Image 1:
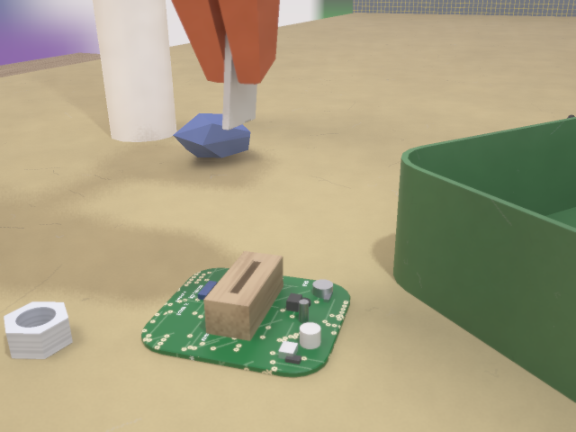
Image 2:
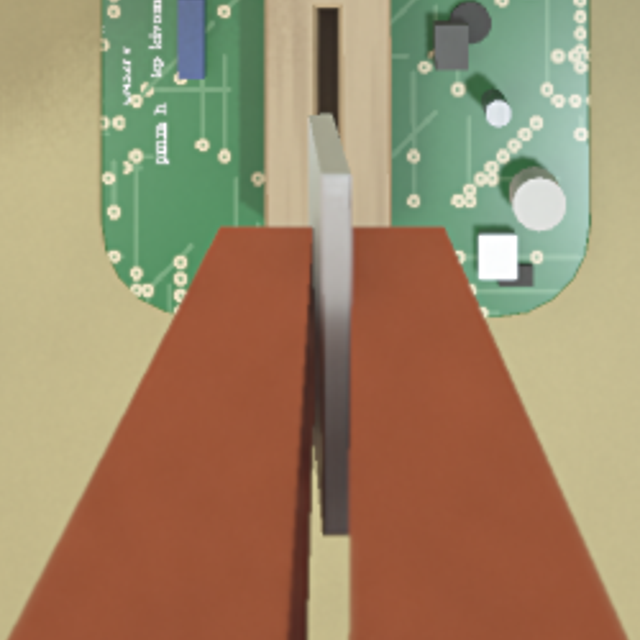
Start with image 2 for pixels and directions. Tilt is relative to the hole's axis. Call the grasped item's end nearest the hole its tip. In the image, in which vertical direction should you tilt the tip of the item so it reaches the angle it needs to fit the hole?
Up
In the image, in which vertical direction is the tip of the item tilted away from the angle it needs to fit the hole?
Down
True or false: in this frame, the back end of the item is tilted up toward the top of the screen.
True
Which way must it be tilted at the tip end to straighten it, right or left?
right
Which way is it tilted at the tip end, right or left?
left
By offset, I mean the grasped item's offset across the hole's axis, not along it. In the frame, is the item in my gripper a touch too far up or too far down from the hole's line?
down
